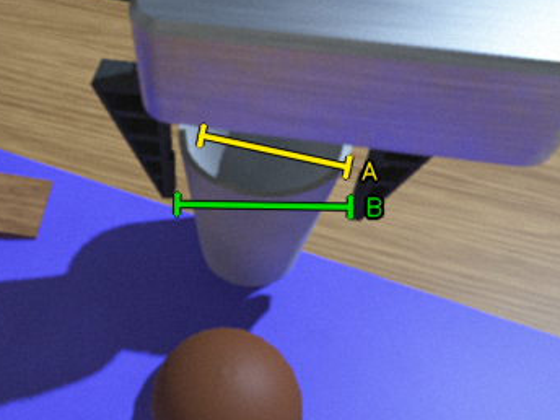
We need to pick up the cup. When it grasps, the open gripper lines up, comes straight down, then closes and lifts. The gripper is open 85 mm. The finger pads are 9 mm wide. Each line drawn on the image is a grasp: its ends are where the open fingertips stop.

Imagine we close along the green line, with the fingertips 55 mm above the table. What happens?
It's held firmly, and lifts cleanly.
